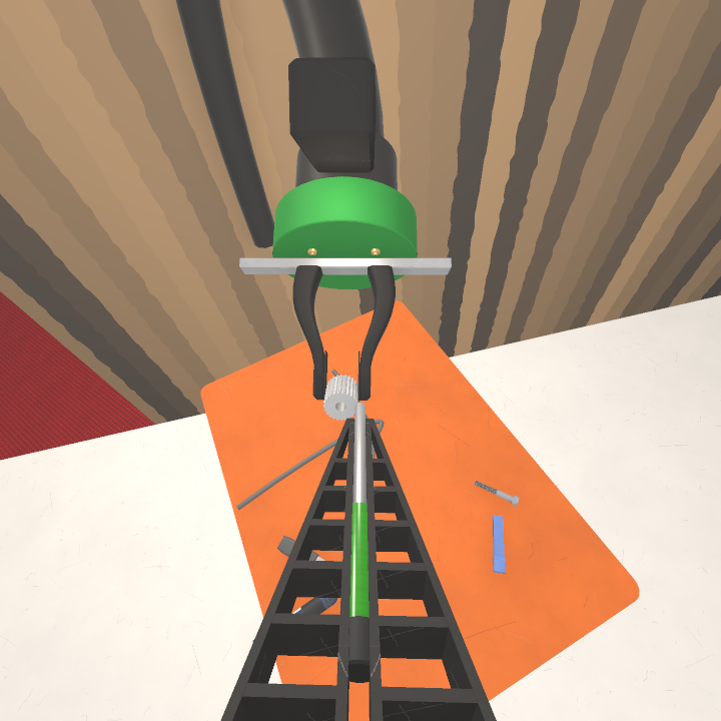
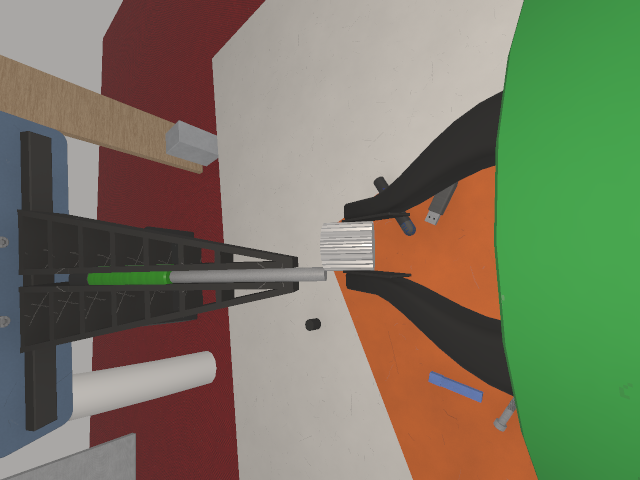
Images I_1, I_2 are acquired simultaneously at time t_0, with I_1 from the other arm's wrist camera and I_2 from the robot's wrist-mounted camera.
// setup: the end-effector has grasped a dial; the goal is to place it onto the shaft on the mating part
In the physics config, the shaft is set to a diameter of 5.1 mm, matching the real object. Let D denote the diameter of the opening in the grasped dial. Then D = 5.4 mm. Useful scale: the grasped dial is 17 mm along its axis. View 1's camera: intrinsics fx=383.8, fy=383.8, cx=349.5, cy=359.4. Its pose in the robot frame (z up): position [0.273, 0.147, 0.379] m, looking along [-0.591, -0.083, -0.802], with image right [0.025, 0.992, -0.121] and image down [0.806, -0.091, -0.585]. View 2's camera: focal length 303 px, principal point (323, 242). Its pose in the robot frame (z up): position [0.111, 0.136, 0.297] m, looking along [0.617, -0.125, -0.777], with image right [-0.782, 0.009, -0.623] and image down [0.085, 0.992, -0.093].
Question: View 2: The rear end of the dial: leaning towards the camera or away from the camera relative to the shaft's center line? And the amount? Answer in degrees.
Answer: 0°
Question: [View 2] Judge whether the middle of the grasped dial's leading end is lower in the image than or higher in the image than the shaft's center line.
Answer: higher
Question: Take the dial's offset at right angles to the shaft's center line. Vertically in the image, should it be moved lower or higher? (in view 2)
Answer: Lower
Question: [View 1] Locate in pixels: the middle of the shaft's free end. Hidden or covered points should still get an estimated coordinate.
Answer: (360, 406)
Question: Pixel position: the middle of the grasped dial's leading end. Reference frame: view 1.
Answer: (340, 406)
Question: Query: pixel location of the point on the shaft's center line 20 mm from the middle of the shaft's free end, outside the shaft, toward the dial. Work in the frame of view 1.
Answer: (360, 385)
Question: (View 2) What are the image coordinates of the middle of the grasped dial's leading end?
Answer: (325, 246)
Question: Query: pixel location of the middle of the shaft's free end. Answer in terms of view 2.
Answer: (325, 274)
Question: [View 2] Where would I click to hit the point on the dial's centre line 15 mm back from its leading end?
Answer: (367, 245)
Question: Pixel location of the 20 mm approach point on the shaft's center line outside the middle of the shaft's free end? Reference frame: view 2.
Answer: (382, 273)
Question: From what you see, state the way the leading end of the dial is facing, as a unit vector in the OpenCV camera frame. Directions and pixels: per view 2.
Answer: [-0.97, 0.03, 0.22]
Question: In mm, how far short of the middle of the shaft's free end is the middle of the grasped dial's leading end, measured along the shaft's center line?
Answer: 0.3 mm
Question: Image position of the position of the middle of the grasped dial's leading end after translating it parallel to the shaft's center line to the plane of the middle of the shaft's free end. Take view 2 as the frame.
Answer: (324, 246)
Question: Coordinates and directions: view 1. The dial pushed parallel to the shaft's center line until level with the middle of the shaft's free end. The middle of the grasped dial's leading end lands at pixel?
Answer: (340, 407)
